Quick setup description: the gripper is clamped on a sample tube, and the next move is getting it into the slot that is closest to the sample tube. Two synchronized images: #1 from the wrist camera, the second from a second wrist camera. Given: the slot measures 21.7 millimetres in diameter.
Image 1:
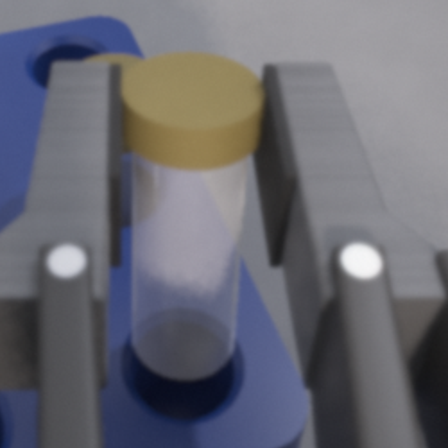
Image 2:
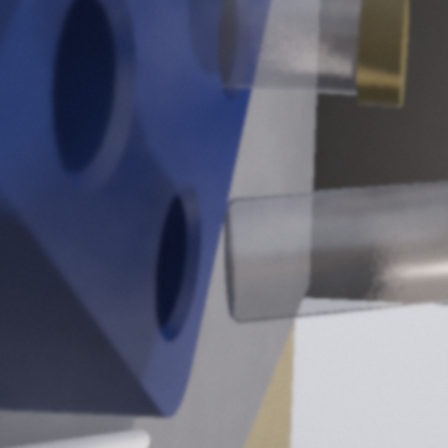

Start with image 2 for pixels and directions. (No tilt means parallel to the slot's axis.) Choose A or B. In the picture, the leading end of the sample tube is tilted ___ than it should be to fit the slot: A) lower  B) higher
A
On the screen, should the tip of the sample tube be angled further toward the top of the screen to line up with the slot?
Yes
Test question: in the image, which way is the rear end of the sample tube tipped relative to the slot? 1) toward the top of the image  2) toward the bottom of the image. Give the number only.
1
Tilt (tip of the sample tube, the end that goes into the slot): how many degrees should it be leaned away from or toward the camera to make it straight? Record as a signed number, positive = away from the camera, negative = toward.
7°
